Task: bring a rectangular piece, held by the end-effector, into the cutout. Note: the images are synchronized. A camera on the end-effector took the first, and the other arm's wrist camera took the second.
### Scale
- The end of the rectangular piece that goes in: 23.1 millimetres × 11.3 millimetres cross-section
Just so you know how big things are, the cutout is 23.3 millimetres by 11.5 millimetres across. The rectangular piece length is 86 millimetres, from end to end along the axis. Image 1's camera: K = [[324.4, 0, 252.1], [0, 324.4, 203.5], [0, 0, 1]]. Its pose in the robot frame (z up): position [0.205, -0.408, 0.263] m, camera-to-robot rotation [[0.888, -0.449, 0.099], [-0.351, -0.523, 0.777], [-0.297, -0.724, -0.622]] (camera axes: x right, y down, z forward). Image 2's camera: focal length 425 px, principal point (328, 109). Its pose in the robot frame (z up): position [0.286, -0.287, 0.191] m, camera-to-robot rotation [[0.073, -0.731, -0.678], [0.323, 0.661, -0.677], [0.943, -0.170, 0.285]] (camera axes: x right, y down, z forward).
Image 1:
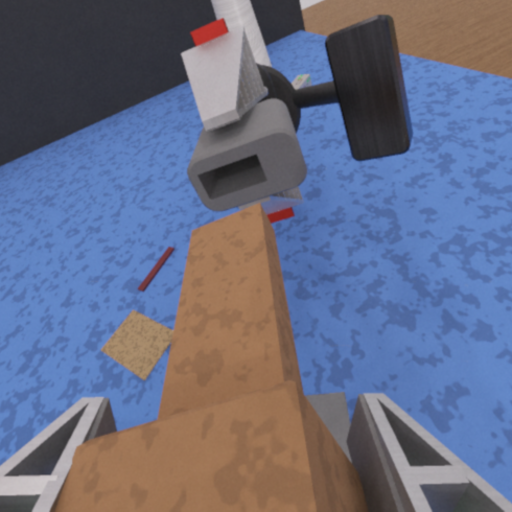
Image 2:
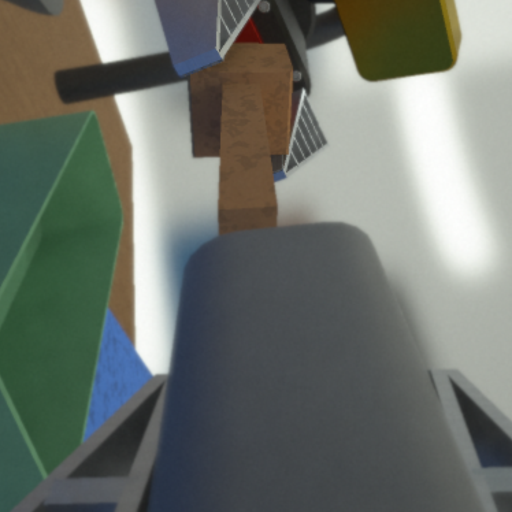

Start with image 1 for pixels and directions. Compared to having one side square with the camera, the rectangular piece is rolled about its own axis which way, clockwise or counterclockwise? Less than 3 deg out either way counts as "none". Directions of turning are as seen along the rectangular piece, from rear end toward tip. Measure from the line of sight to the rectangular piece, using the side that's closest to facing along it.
counterclockwise
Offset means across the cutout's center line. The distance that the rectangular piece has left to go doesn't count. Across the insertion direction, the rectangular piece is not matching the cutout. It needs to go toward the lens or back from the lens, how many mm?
Toward the lens, 5.2 mm.
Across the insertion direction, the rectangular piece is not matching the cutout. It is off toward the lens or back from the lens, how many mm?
Back from the lens, 5.2 mm.
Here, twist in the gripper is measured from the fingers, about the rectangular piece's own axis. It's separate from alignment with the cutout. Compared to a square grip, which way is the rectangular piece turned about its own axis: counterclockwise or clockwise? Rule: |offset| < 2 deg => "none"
counterclockwise
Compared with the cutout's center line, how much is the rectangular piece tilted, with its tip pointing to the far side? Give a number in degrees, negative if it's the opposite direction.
1
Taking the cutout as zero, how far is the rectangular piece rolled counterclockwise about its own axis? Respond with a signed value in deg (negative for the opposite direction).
3
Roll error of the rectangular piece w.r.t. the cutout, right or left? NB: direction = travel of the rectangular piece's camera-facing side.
left
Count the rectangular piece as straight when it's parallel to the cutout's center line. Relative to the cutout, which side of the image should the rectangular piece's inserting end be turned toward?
Right
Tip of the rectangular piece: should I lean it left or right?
Right.
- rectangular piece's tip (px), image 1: (233, 230)
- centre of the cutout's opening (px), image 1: (232, 177)
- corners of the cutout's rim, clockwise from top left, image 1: (197, 175), (256, 153), (267, 180), (210, 200)
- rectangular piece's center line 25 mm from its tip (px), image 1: (233, 289)
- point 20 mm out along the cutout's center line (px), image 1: (229, 207)
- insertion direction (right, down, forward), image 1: [0.00, -0.53, 0.85]
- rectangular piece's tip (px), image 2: (248, 253)
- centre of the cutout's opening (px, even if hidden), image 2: (288, 362)
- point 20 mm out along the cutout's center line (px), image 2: (277, 265)
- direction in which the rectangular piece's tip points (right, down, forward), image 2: [0.20, 0.45, -0.87]
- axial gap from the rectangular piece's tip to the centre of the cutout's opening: 24.9 mm
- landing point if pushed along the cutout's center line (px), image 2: (252, 371)
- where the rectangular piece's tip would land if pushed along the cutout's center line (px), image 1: (236, 190)
